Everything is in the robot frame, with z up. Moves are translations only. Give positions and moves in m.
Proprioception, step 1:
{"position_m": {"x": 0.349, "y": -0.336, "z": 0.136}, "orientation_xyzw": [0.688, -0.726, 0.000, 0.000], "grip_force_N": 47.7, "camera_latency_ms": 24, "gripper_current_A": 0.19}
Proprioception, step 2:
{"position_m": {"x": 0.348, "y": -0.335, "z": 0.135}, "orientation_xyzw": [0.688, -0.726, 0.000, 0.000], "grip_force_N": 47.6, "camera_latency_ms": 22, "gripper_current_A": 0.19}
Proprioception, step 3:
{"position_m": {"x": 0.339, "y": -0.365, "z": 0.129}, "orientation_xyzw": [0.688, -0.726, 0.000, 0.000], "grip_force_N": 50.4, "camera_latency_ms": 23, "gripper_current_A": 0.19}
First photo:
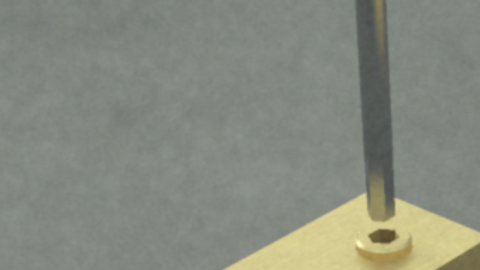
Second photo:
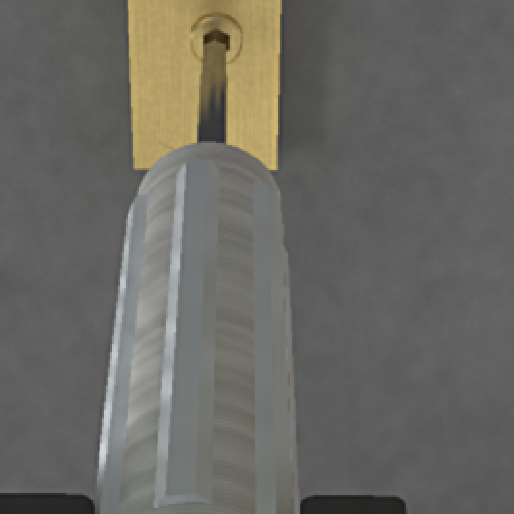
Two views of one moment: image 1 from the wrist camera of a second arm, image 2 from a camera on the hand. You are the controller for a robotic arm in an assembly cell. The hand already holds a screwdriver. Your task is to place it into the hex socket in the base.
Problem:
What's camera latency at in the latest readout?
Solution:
23 ms
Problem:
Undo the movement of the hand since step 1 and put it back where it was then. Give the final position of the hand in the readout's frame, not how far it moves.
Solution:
{"x": 0.349, "y": -0.336, "z": 0.136}
